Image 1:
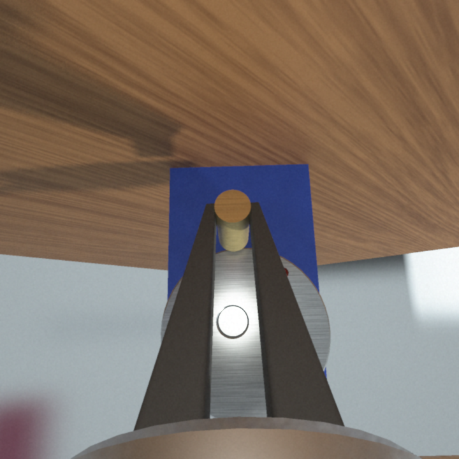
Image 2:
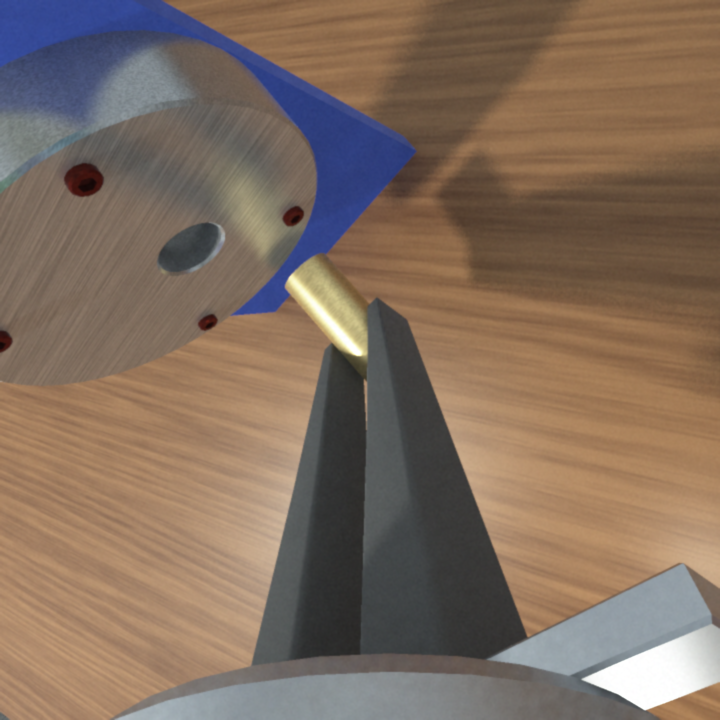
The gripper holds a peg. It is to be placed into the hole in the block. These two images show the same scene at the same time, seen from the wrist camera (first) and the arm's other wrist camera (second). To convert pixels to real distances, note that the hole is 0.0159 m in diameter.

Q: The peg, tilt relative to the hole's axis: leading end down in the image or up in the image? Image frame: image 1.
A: down
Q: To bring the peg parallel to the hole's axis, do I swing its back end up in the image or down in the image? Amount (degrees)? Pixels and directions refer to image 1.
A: 8° down
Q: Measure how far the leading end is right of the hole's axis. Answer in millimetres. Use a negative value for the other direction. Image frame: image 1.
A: 1
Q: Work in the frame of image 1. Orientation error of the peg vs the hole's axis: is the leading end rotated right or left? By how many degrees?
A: 0°
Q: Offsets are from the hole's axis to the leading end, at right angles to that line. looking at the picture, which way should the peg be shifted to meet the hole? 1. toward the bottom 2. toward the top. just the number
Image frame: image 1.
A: 1
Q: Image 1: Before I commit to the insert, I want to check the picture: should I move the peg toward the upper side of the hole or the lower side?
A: Move it toward the lower side in the picture.
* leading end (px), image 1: (233, 237)
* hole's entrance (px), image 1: (232, 321)
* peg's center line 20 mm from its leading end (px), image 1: (233, 222)
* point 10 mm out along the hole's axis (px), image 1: (232, 321)
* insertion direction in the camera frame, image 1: [0.02, 0.24, 0.97]
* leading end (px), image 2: (305, 271)
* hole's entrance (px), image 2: (192, 250)
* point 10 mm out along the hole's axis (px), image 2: (215, 283)
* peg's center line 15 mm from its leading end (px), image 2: (338, 309)
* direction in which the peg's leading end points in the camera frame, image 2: [-0.65, -0.75, 0.09]
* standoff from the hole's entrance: 4 mm
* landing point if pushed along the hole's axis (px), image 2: (297, 260)
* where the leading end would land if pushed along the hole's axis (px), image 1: (233, 239)
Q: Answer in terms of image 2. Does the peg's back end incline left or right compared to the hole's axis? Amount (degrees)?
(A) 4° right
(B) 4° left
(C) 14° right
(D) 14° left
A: A
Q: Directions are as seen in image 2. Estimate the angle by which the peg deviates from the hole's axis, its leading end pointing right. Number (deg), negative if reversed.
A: -4
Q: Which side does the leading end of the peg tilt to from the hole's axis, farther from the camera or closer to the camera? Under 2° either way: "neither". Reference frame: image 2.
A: closer
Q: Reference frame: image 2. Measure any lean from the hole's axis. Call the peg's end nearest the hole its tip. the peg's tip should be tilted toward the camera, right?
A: no
